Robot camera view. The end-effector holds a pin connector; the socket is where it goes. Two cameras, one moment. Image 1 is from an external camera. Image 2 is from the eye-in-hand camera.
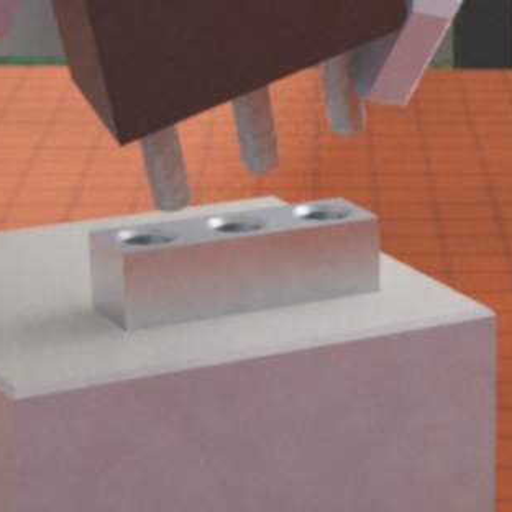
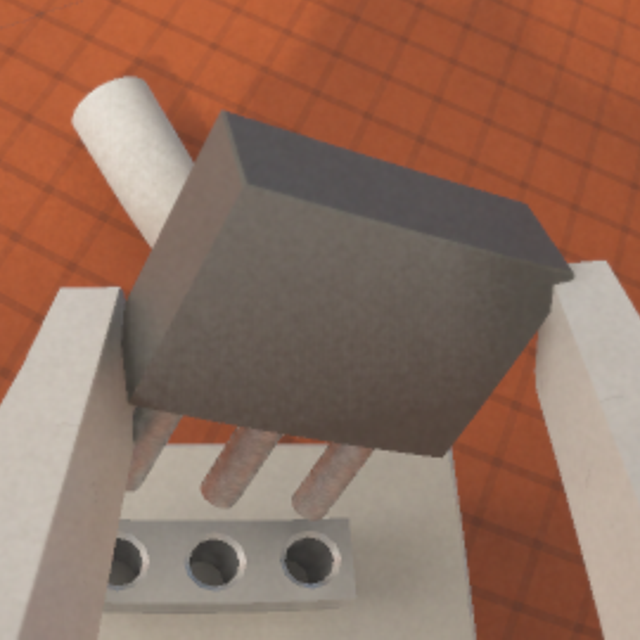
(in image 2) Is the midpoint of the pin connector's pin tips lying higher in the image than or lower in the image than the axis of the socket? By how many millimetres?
6.7 mm higher
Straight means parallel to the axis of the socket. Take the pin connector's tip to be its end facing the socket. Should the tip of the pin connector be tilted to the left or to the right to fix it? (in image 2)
The tip should be tilted to the right.
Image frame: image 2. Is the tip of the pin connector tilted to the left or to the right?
The tip is tilted to the left.
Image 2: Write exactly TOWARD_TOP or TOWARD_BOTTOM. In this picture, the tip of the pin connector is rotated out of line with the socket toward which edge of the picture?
TOWARD_BOTTOM
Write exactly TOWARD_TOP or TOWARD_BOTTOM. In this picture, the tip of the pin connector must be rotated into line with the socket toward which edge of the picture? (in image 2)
TOWARD_TOP
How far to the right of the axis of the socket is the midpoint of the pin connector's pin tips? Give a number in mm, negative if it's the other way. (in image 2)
-0.8
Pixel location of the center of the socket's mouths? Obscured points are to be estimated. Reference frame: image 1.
(236, 224)
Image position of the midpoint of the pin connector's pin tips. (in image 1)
(260, 159)
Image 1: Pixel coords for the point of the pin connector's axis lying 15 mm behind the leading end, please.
(245, 69)
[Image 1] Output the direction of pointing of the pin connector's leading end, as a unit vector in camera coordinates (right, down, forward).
[-0.03, 0.62, 0.79]
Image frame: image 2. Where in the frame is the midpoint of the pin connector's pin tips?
(218, 493)
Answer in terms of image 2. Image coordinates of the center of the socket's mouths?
(215, 561)
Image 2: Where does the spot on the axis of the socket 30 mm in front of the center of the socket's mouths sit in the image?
(250, 509)
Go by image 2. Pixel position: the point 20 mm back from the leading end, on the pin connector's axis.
(292, 379)
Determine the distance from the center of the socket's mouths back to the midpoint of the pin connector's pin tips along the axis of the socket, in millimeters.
9.8
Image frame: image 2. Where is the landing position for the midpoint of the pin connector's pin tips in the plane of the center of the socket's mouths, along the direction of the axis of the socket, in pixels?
(209, 511)
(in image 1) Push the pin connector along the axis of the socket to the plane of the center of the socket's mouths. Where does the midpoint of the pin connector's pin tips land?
(263, 236)
